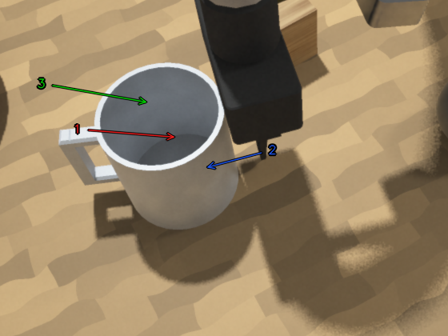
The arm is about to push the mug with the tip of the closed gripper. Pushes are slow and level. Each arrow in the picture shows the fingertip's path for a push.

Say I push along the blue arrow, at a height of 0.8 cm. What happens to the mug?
It slides along with almost no turn.
